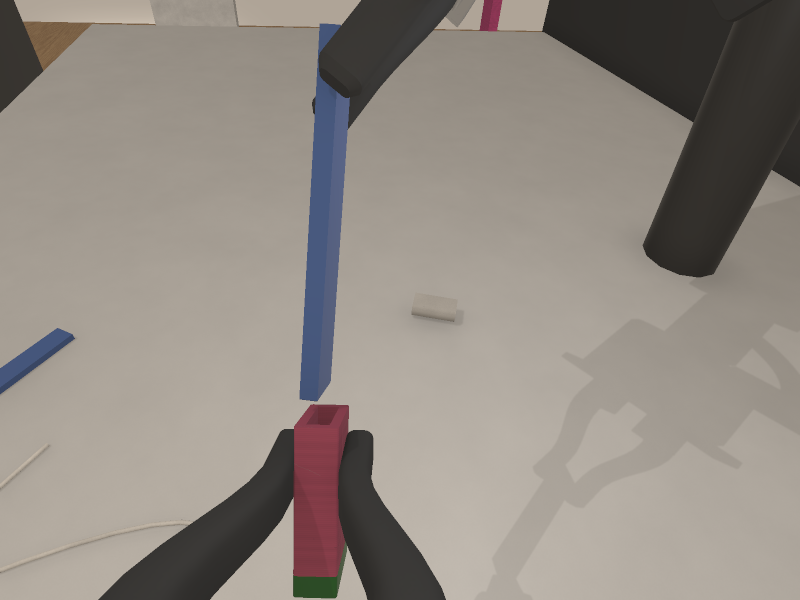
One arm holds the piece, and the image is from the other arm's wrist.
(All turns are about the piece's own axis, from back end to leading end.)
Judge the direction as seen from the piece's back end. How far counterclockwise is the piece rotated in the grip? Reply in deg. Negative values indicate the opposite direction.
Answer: -18
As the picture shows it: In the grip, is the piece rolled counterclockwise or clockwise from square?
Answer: Clockwise
